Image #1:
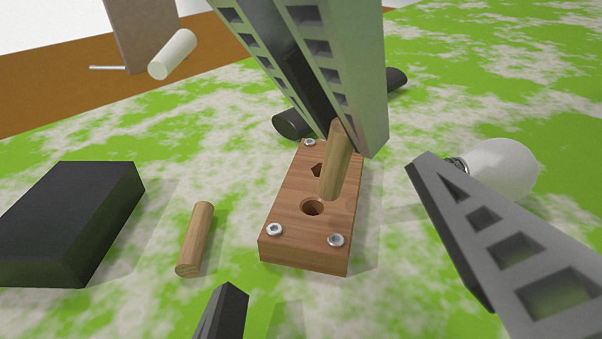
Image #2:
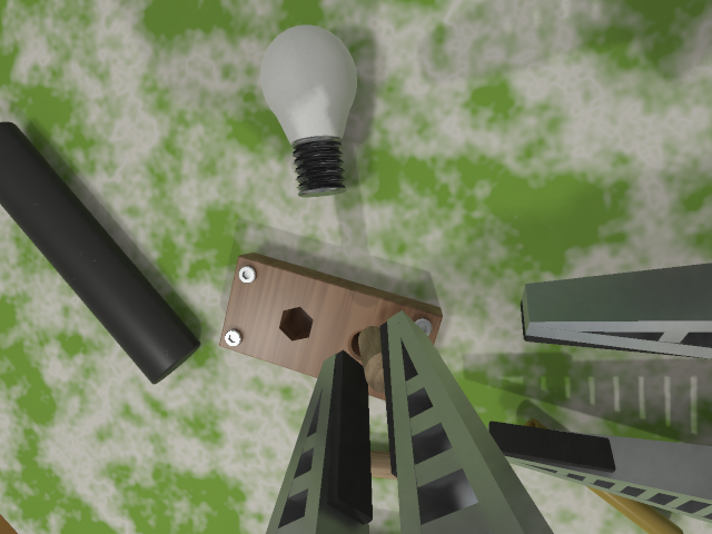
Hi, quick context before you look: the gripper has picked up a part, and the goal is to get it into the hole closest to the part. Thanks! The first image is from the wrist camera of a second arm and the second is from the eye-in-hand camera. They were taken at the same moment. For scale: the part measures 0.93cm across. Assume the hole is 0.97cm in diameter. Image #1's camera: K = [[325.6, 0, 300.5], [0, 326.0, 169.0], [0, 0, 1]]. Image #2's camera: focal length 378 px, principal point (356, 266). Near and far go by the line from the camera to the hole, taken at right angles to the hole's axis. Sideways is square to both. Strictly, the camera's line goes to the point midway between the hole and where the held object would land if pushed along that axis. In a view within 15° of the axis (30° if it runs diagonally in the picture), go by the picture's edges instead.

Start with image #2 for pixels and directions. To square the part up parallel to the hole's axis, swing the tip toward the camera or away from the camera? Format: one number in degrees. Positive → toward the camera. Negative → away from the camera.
10

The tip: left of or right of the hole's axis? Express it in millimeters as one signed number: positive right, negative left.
2.1

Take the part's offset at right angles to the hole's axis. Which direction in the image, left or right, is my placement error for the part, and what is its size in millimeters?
Right, 2.1 mm

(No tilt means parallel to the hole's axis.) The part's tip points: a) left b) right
a

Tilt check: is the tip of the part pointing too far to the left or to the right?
left

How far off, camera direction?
7.0 mm too close to the camera.

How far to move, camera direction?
7.0 mm away from the camera.
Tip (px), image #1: (328, 191)
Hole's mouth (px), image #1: (313, 206)
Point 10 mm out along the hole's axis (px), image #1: (313, 188)
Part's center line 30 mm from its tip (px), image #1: (342, 136)
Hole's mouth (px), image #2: (364, 345)
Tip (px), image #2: (372, 340)
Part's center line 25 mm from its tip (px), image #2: (381, 361)
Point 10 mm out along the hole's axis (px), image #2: (359, 355)
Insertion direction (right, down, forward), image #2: [0.16, -0.12, 0.98]
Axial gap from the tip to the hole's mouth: 11.8 mm
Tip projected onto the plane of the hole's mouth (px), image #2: (376, 329)
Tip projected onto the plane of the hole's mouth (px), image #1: (327, 212)
